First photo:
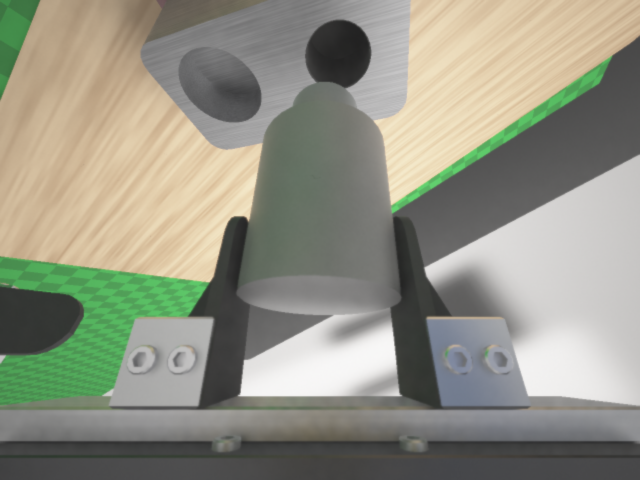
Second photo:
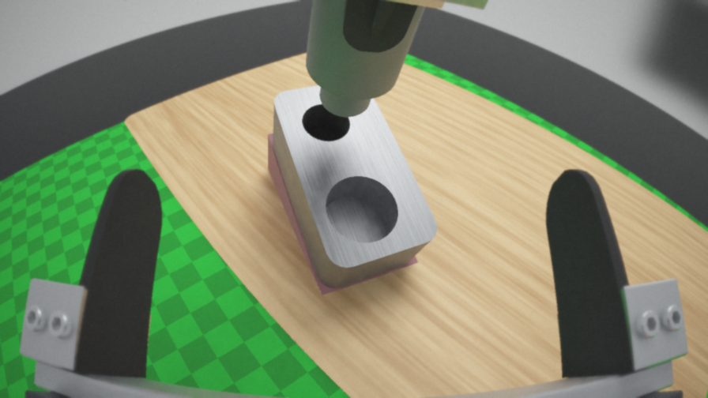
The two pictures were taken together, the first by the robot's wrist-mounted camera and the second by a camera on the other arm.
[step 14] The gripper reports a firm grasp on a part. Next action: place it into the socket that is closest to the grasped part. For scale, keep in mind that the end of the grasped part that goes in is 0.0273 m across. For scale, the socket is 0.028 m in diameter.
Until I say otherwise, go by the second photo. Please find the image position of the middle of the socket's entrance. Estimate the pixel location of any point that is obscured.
(326,121)

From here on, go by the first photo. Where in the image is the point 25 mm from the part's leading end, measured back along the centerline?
(323,157)

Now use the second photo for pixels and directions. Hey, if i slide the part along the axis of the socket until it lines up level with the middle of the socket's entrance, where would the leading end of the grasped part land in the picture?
(336,129)

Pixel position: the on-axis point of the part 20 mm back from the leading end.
(350,71)

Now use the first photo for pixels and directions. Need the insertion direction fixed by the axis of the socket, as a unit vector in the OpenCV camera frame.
[0.02, -0.91, 0.42]

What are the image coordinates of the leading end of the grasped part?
(324,112)

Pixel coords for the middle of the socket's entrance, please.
(337,58)

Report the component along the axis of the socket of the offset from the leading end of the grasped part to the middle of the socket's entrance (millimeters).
27

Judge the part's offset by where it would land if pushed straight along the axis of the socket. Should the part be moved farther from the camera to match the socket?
No

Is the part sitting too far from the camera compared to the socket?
Yes

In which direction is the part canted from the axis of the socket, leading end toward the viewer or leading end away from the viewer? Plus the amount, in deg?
1 degree away

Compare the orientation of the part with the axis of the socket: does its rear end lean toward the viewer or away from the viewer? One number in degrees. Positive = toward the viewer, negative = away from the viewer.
+1

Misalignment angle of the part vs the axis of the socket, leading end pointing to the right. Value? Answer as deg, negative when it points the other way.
0

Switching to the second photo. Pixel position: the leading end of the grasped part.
(344,98)

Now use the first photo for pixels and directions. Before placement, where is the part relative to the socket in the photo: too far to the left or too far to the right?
It's too far to the left.

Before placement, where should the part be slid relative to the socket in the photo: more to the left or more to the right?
It should be slid more to the right.

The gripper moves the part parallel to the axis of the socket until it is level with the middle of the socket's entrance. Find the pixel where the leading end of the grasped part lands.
(325,71)

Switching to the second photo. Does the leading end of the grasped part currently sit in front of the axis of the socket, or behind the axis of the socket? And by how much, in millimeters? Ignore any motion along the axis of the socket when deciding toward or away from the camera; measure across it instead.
4 mm in front

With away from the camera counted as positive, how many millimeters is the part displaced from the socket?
-4 mm
